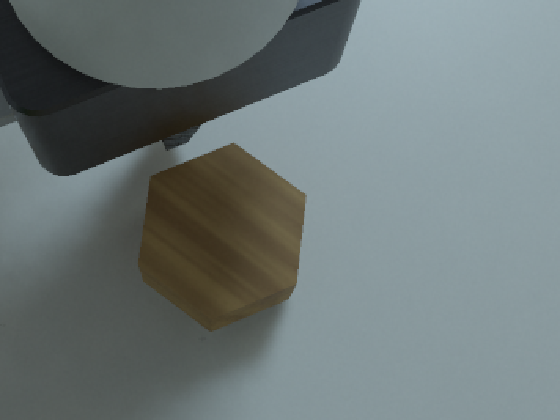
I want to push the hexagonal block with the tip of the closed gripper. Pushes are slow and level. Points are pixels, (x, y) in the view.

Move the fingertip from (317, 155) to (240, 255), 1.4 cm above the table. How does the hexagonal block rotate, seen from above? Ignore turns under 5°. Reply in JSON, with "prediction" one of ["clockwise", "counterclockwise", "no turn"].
{"prediction": "clockwise"}
